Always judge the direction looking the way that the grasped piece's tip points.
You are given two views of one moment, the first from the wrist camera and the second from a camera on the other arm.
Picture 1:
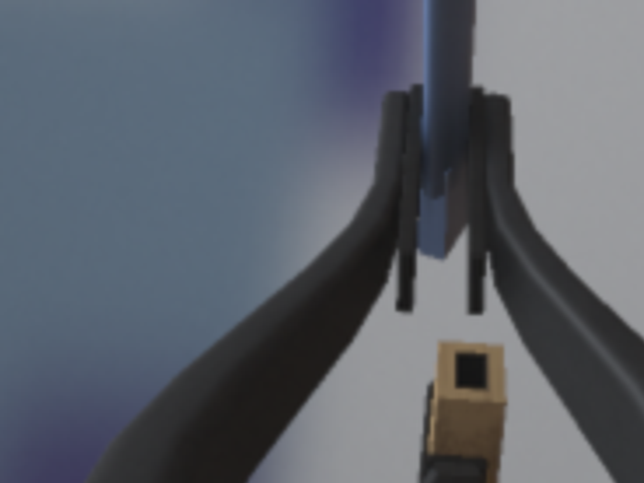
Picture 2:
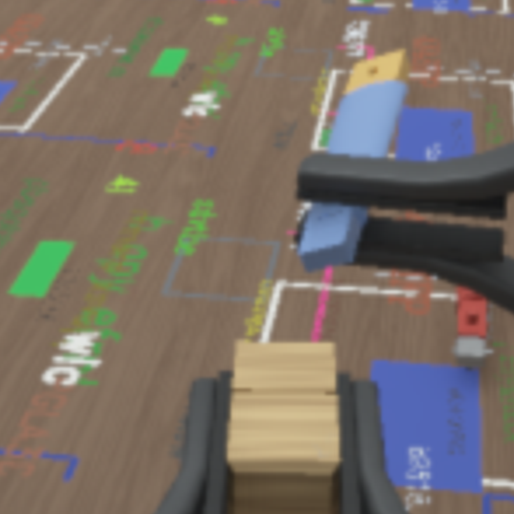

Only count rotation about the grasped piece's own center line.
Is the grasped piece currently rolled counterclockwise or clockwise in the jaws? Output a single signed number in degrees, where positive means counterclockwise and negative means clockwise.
-22
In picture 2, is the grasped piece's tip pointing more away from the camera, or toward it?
toward
